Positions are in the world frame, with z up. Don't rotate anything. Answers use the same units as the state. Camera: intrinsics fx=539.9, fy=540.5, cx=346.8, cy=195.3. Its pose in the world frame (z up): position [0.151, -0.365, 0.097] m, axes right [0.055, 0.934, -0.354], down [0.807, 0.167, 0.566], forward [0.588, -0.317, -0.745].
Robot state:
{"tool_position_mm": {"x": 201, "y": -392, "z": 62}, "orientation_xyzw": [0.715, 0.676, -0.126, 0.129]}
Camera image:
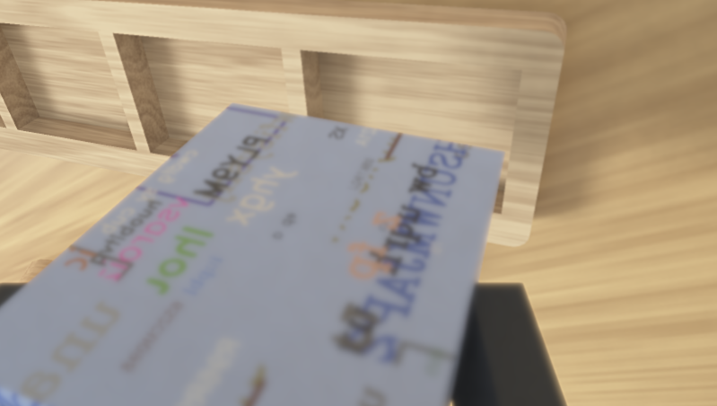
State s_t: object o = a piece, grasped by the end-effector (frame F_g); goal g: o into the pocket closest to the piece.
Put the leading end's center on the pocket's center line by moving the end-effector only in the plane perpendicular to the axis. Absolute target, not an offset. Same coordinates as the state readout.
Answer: {"x": 203, "y": -393, "z": 62}
